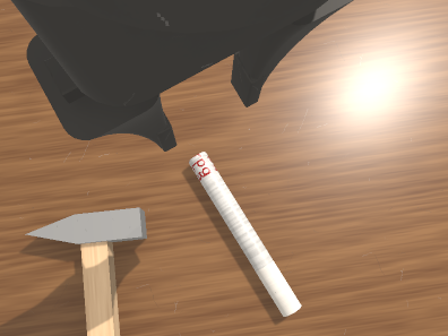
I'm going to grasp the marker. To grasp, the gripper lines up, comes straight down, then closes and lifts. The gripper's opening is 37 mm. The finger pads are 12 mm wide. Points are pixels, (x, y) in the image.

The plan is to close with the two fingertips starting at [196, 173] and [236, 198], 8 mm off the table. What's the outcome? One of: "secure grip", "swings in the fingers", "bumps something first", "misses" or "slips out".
bumps something first
